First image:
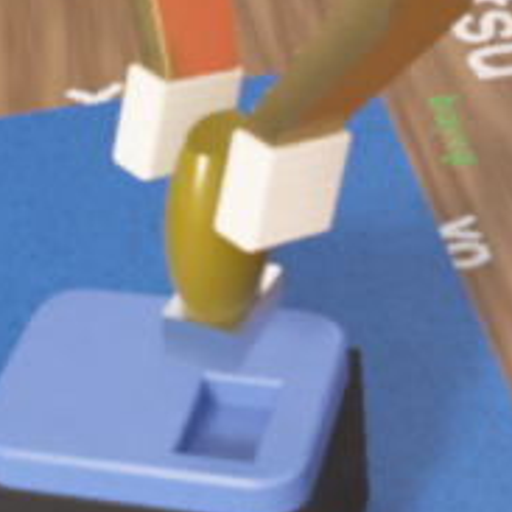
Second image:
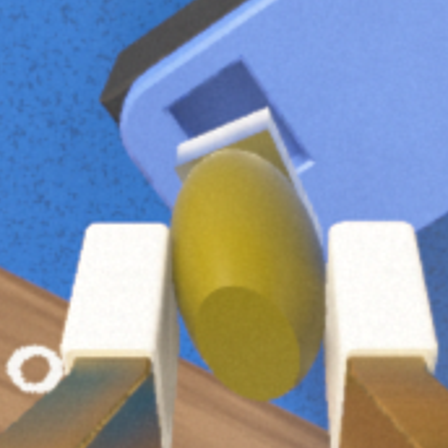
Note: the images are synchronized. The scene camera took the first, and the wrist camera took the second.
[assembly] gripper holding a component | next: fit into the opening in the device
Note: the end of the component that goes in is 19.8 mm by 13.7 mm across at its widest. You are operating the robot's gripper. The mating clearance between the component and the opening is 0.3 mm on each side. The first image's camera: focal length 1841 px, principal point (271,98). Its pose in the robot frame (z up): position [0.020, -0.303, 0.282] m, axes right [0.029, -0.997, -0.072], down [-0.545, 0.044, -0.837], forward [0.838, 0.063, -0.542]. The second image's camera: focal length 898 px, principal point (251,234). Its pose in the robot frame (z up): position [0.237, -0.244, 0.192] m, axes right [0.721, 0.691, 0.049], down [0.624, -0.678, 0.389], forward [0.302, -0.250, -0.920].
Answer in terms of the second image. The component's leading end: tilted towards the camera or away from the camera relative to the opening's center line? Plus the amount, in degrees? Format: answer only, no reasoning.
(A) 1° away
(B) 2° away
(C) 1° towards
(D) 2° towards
D
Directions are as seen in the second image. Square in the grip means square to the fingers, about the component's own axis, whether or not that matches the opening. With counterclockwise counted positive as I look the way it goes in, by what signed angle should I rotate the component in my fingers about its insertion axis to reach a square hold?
-23°
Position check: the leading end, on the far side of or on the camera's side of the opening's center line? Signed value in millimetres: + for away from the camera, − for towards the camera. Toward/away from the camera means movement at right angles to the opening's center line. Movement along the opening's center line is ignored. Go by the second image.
+1.8
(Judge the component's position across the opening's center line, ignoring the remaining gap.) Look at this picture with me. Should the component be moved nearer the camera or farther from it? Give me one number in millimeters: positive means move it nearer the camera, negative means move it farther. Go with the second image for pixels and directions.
+1.8 mm
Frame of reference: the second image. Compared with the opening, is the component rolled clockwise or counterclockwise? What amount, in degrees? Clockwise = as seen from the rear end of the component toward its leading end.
Clockwise, 10°
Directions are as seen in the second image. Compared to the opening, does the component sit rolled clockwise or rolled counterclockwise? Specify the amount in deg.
Clockwise, 10°
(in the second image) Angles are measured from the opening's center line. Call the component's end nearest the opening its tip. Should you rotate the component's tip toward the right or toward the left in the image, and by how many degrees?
Toward the left, 4°
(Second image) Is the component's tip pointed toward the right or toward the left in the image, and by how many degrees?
Toward the right, 4°
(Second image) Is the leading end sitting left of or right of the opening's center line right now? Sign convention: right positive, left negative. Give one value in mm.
+0.7
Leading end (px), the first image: (223,333)
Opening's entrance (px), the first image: (228,416)
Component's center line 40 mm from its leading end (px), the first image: (219,150)
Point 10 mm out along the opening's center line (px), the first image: (223,375)
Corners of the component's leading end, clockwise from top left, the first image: (212,292), (277,311), (233,375), (166,355)
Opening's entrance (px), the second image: (239,136)
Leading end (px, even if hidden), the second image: (251,184)
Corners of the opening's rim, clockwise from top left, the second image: (167,110), (241,60), (310,161), (238,207)
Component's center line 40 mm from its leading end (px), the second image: (248,326)
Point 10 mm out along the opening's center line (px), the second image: (242,155)
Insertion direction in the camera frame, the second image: [-0.05, -0.39, 0.92]
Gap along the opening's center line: 18.2 mm
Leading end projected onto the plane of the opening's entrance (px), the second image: (245,146)
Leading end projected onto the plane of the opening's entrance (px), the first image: (231,409)
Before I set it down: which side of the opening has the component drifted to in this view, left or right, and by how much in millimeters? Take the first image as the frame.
Right, 0.8 millimeters
